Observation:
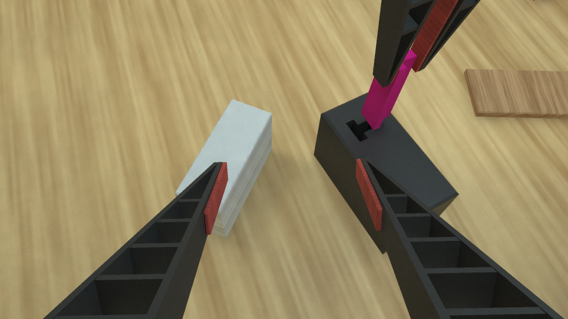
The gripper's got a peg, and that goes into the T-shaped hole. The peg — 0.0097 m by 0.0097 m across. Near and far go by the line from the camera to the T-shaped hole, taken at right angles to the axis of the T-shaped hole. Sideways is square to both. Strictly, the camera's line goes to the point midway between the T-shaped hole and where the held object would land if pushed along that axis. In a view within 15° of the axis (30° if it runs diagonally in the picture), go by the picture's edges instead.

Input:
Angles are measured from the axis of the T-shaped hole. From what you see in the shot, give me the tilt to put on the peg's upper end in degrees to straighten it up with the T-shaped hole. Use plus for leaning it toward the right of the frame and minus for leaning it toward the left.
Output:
-1.7°
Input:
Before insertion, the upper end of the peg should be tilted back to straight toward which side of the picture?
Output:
Left
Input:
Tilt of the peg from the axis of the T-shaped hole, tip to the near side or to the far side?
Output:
Near side
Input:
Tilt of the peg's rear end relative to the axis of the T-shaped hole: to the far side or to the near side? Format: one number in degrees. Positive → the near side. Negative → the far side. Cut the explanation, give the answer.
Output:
-2.2
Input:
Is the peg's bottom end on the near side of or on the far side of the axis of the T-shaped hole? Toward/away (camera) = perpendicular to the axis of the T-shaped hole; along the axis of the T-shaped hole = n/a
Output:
Far side
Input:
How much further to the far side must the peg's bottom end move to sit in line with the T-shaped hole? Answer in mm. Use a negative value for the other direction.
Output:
-5
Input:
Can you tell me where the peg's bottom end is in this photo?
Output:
(376, 117)
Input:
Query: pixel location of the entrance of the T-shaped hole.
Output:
(363, 127)
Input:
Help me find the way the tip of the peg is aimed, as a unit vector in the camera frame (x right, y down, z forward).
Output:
[-0.07, 0.51, 0.85]
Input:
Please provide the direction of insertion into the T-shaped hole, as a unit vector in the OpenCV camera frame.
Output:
[-0.03, 0.49, 0.87]
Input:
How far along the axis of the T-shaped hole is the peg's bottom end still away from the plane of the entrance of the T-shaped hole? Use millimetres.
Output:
3 mm
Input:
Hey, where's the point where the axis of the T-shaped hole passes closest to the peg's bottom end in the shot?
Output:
(364, 123)
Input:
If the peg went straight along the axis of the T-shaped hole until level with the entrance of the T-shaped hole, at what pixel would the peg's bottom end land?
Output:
(375, 121)
